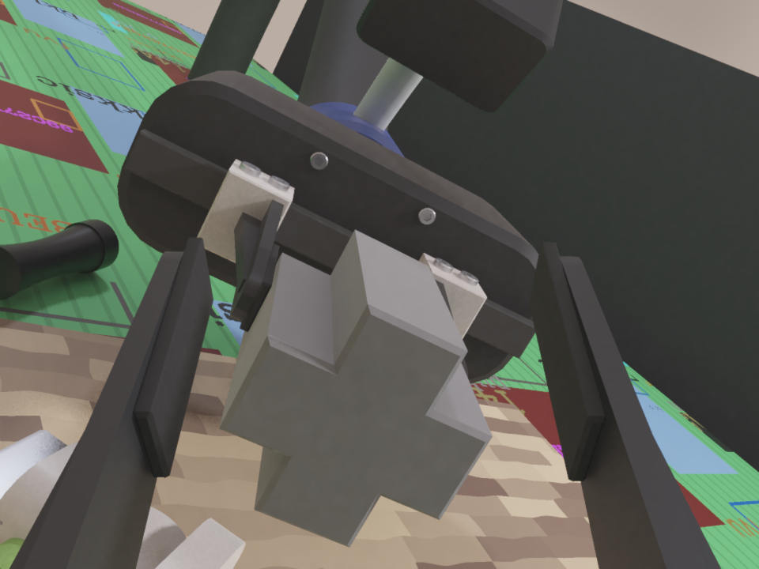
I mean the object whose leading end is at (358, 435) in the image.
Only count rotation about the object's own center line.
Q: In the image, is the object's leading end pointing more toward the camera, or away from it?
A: Toward
